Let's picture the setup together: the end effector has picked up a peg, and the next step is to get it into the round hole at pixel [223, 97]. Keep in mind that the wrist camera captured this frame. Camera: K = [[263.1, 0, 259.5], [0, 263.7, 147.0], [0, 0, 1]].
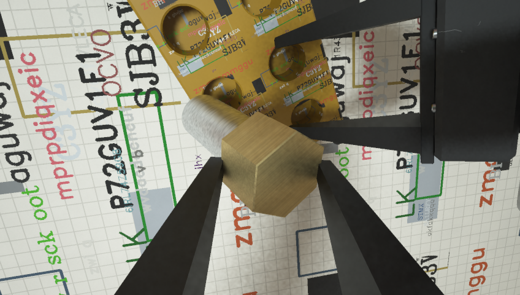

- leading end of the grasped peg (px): (203, 116)
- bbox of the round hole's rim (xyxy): [203, 77, 242, 116]
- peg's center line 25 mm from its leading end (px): (220, 128)
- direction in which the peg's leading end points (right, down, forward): [-0.58, -0.38, 0.72]
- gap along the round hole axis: 29 mm
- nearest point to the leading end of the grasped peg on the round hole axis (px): (230, 111)
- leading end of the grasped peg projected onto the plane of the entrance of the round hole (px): (198, 101)
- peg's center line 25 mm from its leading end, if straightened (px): (207, 132)
